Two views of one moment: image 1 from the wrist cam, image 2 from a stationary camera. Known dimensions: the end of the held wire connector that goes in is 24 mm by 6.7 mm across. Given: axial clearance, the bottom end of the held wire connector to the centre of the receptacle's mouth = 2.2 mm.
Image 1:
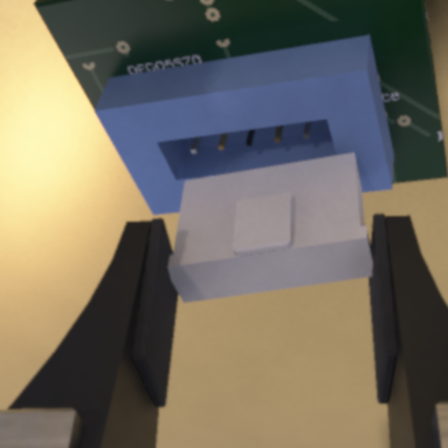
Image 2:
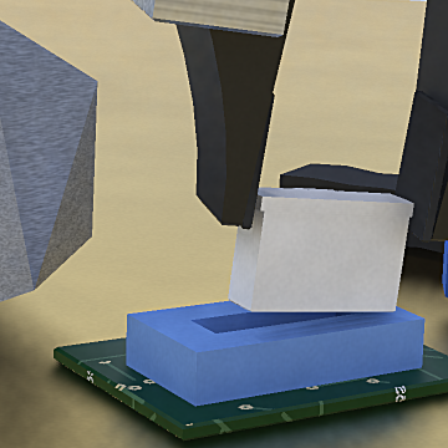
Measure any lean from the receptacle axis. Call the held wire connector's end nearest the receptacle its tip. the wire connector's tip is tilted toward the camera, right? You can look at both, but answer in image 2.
yes
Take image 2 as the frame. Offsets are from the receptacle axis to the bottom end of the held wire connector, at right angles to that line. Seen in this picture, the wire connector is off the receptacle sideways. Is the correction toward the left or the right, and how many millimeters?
Toward the left, 4.9 mm
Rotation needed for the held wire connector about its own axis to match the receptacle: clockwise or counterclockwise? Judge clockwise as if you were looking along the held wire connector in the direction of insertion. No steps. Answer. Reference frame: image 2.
Counterclockwise
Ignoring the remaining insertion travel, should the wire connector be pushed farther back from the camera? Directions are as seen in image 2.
Yes.
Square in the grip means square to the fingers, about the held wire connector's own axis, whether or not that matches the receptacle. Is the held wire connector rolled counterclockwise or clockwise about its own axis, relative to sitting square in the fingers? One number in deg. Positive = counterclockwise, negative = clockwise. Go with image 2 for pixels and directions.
11
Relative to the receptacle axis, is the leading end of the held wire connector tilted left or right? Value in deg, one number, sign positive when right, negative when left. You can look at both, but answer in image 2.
-6
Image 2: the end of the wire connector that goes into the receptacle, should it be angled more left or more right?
right
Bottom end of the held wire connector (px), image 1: x=273, y=183
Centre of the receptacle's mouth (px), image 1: x=247, y=151
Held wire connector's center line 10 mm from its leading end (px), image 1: x=272, y=234
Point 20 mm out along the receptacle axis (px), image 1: x=221, y=260
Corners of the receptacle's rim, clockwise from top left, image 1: x=156, y=142, x=326, y=118, x=338, y=160, x=176, y=180
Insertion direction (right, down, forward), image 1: [0.10, -0.76, 0.64]
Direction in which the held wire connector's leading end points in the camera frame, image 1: [-0.01, -0.75, 0.67]
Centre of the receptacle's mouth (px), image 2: x=278, y=316
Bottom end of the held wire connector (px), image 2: x=312, y=307
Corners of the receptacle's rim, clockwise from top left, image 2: x=190, y=320, x=336, y=300, x=363, y=312, x=215, y=333
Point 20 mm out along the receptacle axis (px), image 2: x=283, y=181
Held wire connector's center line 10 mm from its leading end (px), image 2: x=322, y=239
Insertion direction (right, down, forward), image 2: [-0.07, 0.97, 0.23]
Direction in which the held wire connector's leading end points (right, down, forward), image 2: [-0.16, 0.97, 0.16]
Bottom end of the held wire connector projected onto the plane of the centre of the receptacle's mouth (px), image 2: x=312, y=321
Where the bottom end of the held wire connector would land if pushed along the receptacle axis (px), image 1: x=275, y=172
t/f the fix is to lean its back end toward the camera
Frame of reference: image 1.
false
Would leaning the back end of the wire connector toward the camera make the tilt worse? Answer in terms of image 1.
Yes
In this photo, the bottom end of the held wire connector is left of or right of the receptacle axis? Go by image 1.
Right
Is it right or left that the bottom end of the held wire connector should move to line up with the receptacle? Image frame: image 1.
Left
